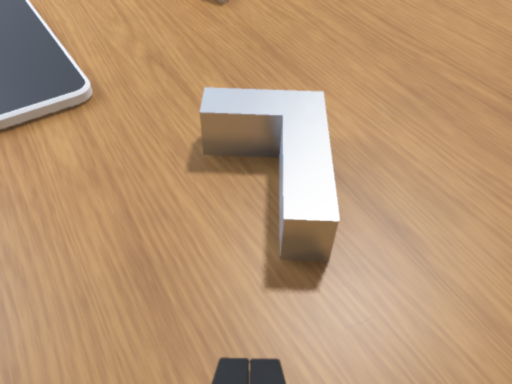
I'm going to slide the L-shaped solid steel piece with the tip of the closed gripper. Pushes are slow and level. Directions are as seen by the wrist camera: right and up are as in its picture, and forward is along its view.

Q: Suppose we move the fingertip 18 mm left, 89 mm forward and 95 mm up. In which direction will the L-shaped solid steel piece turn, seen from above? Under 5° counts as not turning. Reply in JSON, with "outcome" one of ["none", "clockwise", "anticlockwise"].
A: {"outcome": "clockwise"}
